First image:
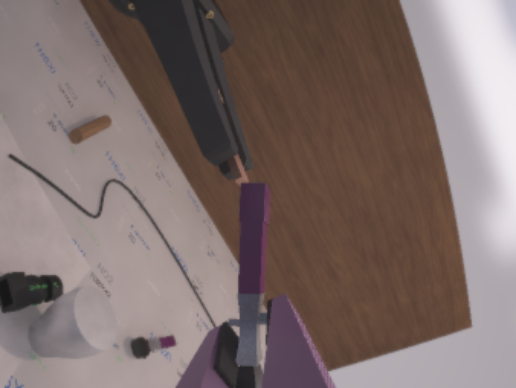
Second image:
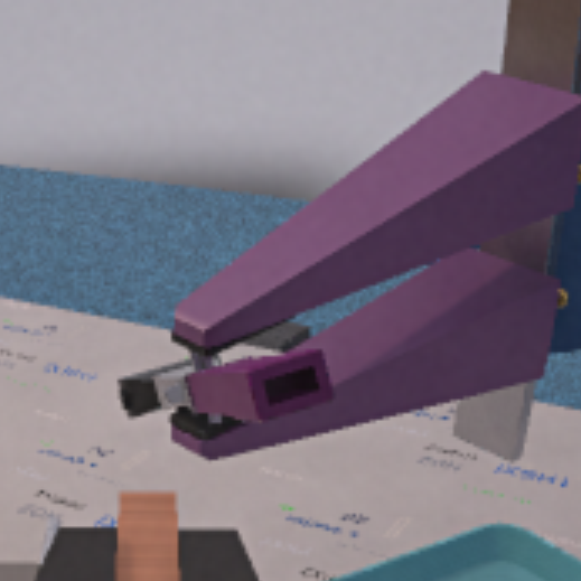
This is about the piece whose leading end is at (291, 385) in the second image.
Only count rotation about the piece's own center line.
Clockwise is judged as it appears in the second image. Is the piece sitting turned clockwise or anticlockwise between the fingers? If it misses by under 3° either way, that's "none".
Anticlockwise

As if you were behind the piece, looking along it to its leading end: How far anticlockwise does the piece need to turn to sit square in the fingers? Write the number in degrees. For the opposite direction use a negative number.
9

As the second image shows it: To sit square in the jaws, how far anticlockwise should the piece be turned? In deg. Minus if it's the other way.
-9
